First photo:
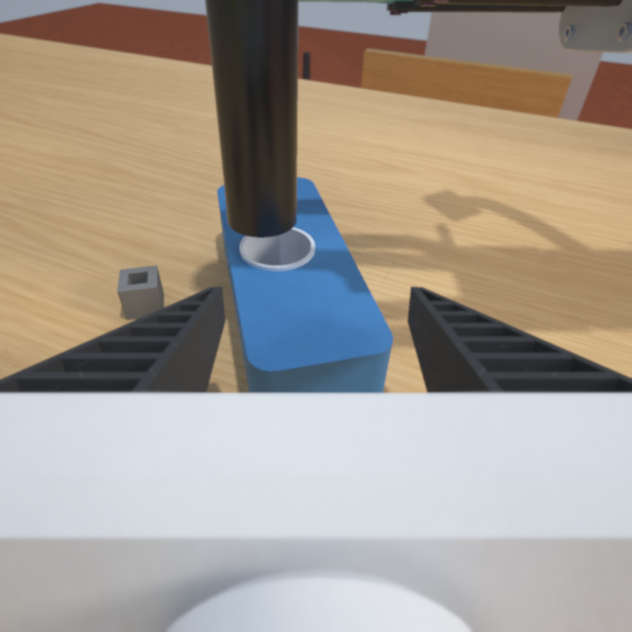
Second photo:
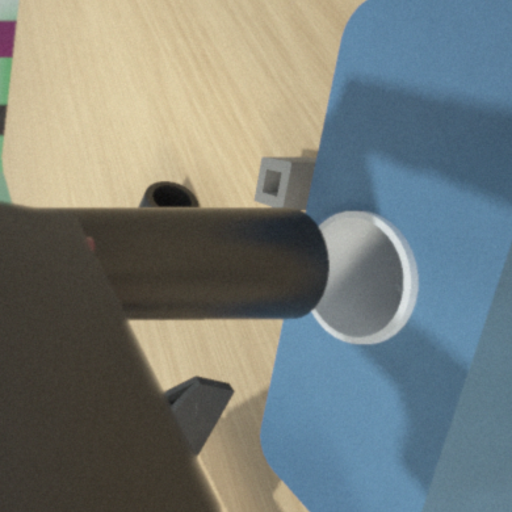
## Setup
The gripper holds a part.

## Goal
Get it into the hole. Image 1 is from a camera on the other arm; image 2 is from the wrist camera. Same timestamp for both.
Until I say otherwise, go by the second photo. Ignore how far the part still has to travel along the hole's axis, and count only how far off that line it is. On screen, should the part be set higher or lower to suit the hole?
lower

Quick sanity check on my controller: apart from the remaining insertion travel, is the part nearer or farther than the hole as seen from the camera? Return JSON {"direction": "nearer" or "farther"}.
{"direction": "farther"}
